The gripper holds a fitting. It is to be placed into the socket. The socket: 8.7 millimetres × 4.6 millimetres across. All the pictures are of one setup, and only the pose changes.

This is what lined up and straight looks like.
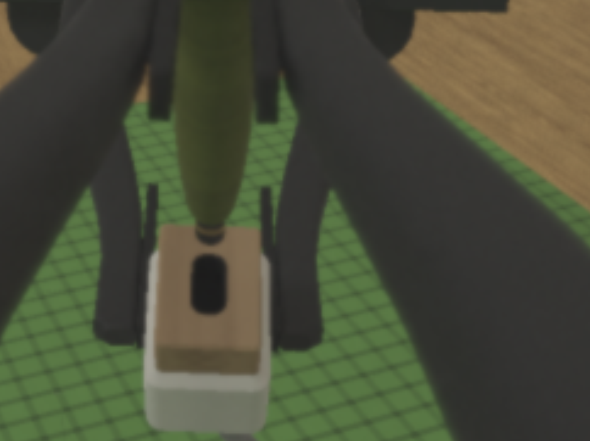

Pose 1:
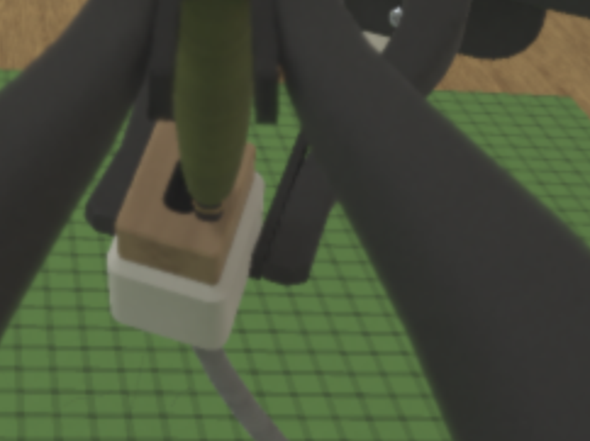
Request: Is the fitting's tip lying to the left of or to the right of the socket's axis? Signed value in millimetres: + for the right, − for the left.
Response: +3.0

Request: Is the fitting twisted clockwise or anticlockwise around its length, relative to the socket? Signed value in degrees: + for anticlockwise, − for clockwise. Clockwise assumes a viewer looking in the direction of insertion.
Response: +12

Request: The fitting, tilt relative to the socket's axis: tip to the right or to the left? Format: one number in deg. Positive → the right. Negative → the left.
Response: 0
